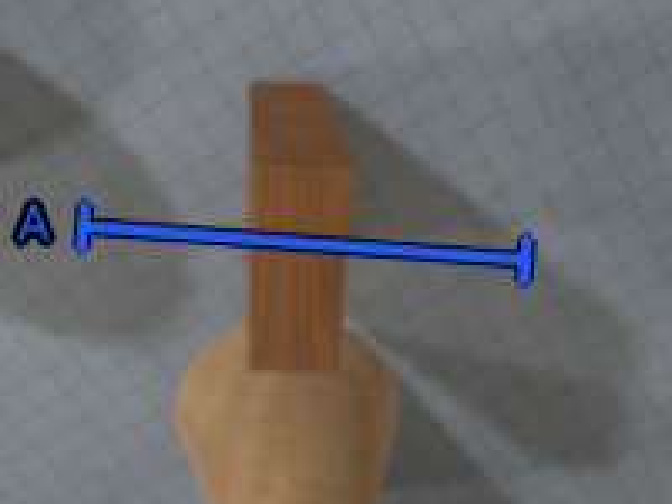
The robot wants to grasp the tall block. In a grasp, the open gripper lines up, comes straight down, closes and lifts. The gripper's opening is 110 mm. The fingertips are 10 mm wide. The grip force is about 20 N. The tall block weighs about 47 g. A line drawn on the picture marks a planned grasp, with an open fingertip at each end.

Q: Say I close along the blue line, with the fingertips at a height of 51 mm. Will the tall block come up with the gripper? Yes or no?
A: Yes
